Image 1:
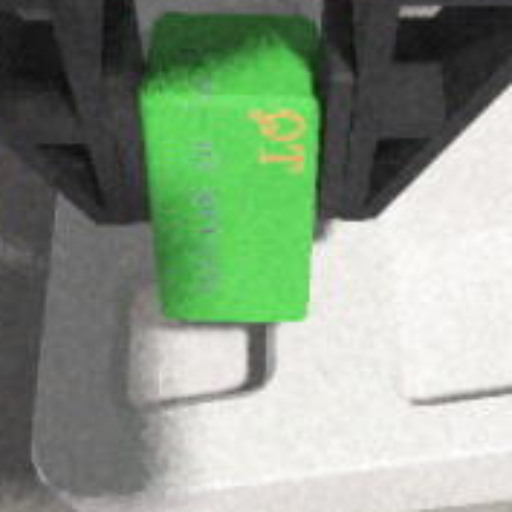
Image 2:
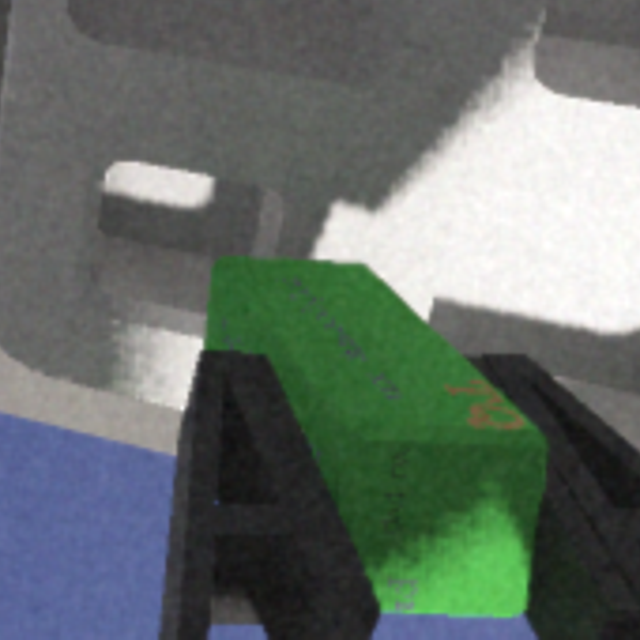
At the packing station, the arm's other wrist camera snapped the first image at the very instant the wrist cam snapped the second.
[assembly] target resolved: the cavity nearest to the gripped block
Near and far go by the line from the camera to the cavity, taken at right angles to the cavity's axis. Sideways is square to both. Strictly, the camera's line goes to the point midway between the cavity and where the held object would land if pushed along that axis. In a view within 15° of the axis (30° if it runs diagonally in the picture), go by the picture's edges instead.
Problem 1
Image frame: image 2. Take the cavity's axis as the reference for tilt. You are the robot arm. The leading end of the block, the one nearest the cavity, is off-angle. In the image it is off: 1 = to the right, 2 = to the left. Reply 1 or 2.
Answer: 2
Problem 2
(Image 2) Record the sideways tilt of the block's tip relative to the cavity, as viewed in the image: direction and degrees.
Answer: Left, 19.6°
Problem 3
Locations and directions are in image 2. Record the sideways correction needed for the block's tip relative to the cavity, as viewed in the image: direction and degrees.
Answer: Right, 19.6°
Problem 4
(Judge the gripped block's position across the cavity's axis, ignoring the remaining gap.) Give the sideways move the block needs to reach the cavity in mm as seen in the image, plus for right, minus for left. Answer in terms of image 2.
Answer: -8.7 mm
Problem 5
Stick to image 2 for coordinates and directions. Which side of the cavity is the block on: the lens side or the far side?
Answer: the far side
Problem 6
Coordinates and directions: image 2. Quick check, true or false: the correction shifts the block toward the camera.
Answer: True
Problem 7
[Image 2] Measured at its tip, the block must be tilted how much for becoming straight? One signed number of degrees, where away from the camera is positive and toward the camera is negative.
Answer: -9.5°
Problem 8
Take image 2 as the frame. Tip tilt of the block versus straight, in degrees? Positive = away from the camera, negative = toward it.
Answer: +9.5°
